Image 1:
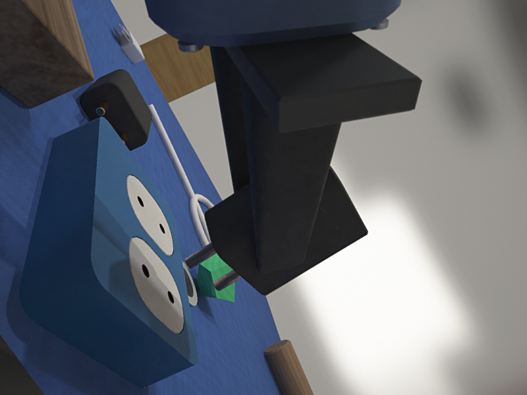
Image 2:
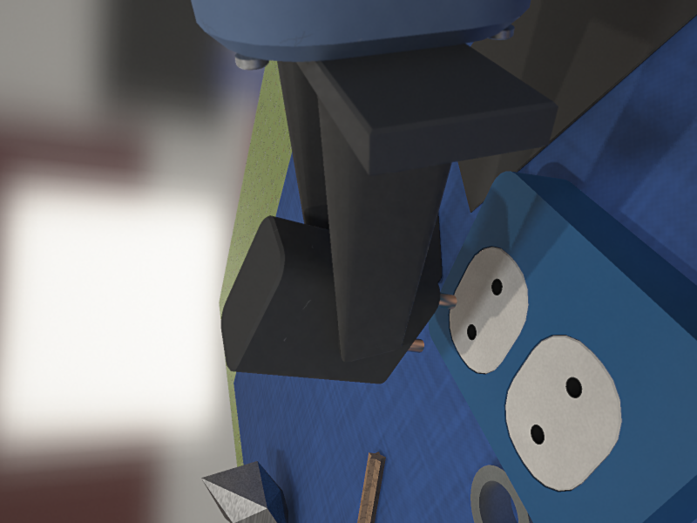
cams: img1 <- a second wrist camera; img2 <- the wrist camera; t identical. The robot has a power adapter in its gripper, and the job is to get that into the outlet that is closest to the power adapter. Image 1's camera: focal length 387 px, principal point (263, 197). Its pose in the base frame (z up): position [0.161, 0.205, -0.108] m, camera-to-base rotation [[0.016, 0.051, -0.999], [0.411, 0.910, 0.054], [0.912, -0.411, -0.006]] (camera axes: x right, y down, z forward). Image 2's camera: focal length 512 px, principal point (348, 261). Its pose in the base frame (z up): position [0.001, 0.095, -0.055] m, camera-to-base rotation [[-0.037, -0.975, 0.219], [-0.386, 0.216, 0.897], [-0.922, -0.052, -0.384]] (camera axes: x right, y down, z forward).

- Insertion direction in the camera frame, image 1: [-0.91, 0.41, 0.01]
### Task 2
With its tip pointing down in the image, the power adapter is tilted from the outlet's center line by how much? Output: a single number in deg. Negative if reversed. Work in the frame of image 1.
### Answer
7
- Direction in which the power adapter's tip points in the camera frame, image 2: [0.85, 0.19, 0.49]
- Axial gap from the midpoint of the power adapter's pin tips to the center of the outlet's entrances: 14.9 mm
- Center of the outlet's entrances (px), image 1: (158, 284)
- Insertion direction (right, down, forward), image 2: [0.92, 0.05, 0.38]
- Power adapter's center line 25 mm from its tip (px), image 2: (368, 313)
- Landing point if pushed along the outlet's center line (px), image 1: (166, 292)
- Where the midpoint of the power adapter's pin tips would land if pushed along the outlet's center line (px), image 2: (476, 325)
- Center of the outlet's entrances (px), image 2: (483, 310)
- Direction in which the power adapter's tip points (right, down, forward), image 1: [-0.84, 0.53, 0.12]
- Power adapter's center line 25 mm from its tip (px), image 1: (257, 241)
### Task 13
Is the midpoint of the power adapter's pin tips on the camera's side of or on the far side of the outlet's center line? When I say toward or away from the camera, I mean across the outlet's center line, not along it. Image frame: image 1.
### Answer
Far side
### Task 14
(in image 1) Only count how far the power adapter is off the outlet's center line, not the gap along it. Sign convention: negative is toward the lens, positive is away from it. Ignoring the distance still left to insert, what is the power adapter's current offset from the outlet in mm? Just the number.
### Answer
4.8
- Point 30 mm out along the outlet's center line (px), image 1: (233, 251)
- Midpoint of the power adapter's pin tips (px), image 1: (202, 276)
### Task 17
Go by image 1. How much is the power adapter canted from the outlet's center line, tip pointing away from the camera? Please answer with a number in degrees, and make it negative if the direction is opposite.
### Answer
7
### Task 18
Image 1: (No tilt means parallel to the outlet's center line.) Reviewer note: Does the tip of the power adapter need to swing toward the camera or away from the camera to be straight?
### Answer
The tip needs to swing 7° toward the camera.
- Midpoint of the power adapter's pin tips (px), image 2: (436, 324)
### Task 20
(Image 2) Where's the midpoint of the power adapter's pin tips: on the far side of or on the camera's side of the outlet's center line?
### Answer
Far side
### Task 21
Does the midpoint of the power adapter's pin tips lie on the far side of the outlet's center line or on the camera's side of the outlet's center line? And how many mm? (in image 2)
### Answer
3.9 mm to the far side
